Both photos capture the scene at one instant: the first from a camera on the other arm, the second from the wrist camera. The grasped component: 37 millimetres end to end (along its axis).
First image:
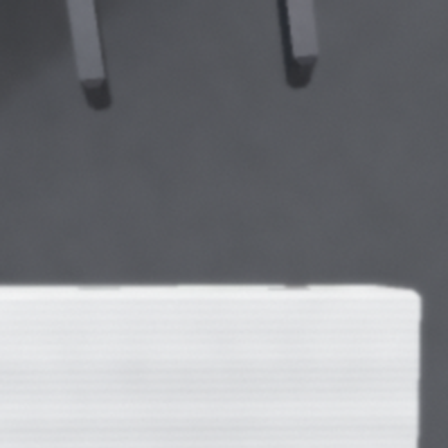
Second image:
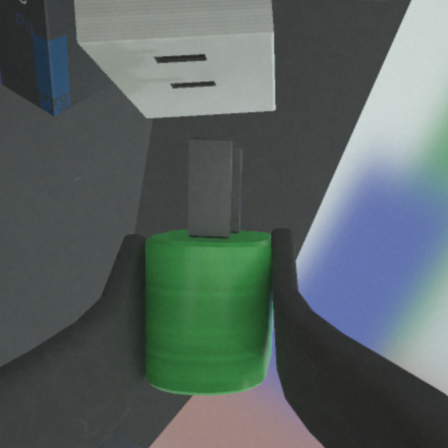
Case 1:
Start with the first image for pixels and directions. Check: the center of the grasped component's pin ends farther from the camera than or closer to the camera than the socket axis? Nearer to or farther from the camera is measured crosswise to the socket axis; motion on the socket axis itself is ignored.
closer
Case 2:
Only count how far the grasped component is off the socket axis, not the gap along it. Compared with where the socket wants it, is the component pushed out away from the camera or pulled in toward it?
Pulled in
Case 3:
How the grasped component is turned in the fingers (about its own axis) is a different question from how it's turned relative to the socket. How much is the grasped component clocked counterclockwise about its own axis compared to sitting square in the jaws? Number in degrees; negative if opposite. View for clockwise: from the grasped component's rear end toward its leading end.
3
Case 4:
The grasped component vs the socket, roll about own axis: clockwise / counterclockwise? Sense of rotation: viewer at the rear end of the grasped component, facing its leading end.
counterclockwise
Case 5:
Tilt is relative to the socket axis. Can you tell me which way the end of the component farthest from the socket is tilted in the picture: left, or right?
Left
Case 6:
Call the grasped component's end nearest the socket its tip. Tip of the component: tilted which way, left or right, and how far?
6° to the right
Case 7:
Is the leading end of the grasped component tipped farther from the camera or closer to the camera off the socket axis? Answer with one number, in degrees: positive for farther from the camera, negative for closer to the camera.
-6
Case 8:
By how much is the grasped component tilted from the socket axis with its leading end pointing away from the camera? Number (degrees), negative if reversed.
-6
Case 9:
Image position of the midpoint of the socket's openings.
(193, 288)
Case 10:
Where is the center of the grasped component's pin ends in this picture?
(200, 87)
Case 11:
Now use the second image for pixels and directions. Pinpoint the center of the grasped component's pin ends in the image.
(217, 142)
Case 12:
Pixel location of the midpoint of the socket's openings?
(187, 72)
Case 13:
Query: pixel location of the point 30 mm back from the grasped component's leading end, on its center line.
(214, 323)
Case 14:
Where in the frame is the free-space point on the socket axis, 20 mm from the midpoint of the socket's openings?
(196, 195)
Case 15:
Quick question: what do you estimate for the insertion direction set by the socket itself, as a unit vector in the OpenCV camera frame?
[-0.07, -1.00, -0.01]
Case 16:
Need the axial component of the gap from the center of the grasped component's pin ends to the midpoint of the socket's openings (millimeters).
11.8 mm
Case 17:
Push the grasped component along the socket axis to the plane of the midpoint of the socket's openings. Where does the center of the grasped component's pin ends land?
(212, 69)
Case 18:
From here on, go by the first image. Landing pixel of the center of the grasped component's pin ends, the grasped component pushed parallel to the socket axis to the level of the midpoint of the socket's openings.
(206, 289)
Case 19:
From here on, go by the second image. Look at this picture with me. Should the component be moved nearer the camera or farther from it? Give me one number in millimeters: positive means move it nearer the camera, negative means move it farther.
-1.5 mm
